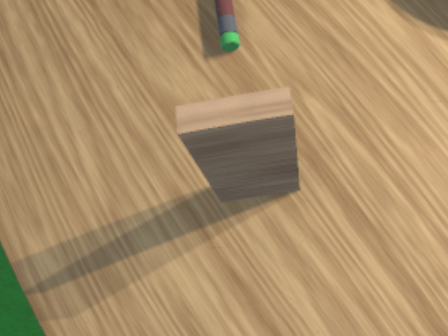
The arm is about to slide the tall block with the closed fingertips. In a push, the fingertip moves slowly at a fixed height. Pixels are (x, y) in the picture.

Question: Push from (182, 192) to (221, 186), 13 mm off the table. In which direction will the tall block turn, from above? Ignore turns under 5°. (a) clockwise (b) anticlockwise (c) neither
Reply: c
